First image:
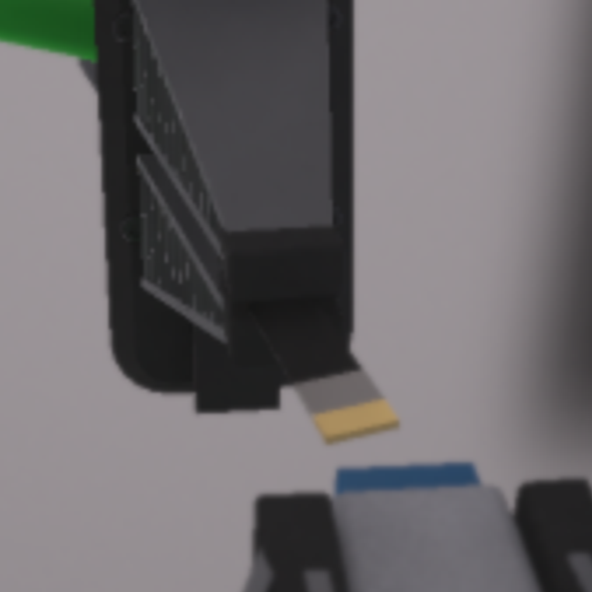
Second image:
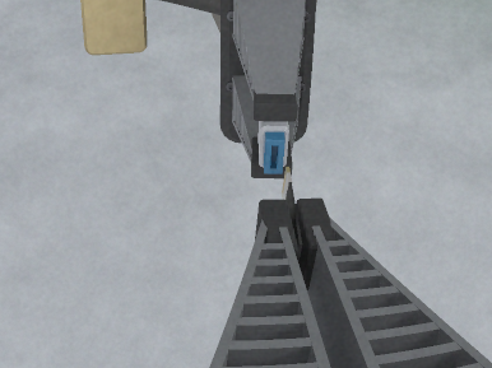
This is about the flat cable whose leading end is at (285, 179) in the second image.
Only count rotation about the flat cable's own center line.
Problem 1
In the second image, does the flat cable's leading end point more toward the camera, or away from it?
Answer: away
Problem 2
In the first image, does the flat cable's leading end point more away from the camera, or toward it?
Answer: toward
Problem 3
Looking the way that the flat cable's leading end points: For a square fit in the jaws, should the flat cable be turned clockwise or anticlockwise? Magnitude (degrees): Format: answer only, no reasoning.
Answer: 4 degrees anticlockwise
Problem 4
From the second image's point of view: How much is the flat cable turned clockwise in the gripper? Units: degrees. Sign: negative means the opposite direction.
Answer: 4
